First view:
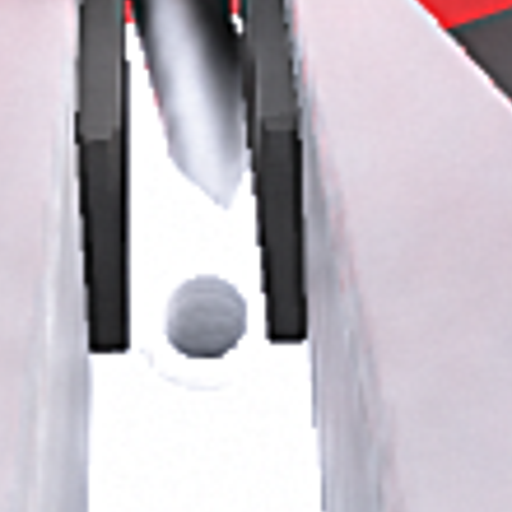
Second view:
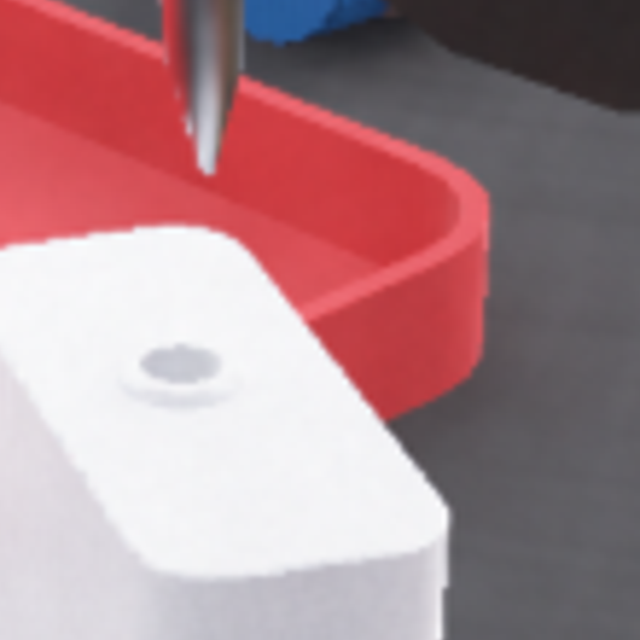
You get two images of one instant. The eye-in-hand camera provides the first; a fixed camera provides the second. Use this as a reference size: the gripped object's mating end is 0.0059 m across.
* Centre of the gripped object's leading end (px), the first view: [226, 206]
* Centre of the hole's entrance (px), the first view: [204, 316]
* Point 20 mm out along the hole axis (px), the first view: [187, 183]
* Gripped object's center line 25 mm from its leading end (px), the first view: [181, 5]
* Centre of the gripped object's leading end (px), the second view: [208, 170]
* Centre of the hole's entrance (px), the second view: [181, 364]
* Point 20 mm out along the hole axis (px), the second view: [186, 118]
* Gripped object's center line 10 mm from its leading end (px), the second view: [204, 45]
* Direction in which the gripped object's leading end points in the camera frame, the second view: [0.08, 0.84, 0.54]
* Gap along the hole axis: 15 mm
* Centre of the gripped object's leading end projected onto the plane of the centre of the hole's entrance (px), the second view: [204, 353]
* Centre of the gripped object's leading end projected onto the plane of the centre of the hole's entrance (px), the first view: [236, 305]
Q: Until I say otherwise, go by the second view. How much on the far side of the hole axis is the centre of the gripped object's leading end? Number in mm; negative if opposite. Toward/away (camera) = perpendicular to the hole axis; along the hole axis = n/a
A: 2
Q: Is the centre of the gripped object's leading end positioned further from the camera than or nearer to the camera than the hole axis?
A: Further
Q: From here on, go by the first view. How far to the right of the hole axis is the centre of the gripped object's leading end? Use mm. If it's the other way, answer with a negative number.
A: 2
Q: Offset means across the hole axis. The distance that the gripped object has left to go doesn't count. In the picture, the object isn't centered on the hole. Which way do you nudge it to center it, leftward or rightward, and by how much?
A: Leftward, 2 mm
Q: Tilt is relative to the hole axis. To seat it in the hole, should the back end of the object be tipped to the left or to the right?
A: right
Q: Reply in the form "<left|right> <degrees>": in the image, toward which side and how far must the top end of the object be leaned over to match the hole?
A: right 3
